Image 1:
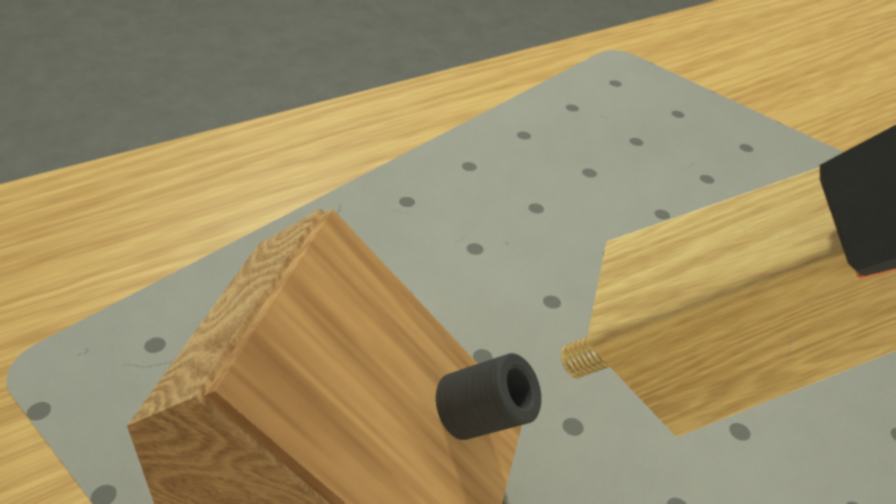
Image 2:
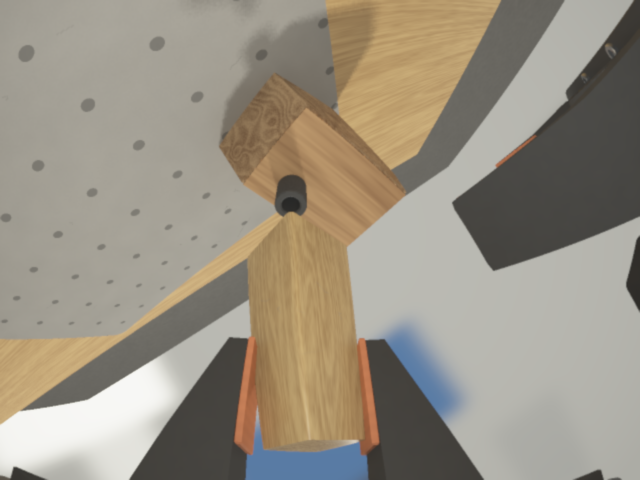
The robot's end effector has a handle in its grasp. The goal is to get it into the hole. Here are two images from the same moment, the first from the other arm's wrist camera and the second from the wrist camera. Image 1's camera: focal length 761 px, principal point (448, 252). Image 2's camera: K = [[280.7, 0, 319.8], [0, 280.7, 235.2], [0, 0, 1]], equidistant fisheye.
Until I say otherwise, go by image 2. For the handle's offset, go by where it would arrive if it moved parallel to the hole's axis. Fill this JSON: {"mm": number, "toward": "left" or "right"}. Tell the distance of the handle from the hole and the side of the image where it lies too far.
{"mm": 1.9, "toward": "right"}

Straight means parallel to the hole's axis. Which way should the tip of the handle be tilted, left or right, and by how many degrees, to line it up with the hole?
Right, 3 degrees

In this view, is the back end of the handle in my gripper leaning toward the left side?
No

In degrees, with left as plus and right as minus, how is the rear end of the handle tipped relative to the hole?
-3°

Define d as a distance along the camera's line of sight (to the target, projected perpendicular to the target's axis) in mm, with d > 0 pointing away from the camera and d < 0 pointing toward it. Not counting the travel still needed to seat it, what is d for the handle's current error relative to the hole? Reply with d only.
1.3

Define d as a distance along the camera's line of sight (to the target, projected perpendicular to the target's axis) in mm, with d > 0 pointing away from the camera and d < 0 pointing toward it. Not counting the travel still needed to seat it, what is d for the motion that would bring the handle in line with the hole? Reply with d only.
-1.3

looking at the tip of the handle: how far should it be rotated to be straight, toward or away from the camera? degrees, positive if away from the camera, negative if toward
+2°

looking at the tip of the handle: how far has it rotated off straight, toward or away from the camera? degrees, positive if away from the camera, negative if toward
-2°

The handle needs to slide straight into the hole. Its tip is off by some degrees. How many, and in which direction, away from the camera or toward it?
2 degrees, toward the camera.
